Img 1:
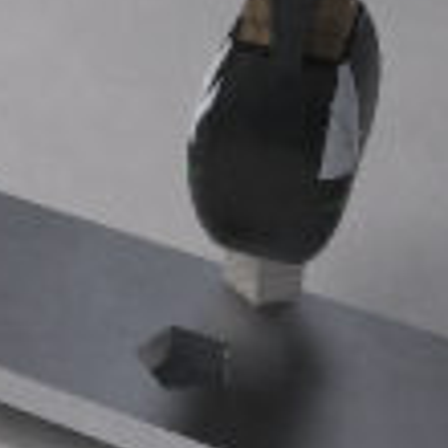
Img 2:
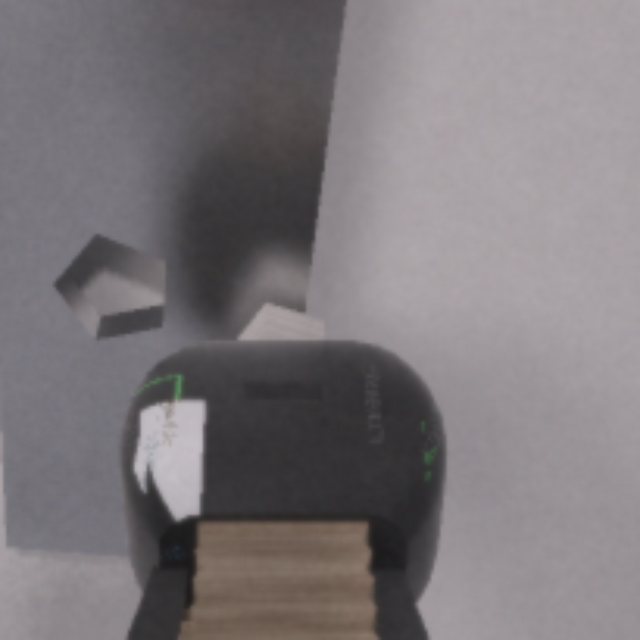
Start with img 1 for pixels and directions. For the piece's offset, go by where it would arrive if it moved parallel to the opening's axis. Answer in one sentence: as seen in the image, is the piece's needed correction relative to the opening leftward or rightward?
Its needed correction is leftward.

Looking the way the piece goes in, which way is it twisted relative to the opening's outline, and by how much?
Counterclockwise, 6°

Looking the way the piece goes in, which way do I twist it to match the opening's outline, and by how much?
Clockwise, 6°

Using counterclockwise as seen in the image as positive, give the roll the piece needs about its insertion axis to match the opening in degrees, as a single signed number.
-6

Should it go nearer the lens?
Yes

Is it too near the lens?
No

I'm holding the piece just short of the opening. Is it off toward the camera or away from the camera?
It's off away from the camera.
